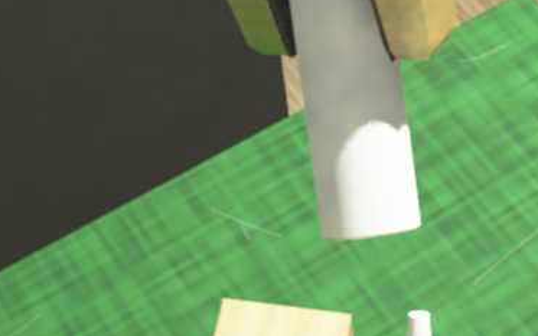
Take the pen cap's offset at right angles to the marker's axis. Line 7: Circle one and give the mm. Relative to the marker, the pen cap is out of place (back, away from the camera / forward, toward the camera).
Back, away from the camera, 2 mm
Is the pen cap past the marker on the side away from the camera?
Yes
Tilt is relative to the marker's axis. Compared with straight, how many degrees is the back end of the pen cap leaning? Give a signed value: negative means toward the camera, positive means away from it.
+6°
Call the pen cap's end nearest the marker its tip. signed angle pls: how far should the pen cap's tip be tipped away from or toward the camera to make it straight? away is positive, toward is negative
+6°
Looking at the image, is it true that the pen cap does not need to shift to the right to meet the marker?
No
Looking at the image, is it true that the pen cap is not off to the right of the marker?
Yes
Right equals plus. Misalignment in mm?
-6 mm
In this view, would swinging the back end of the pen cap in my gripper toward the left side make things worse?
Yes
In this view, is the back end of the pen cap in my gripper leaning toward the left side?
Yes
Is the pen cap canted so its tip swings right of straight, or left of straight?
Right
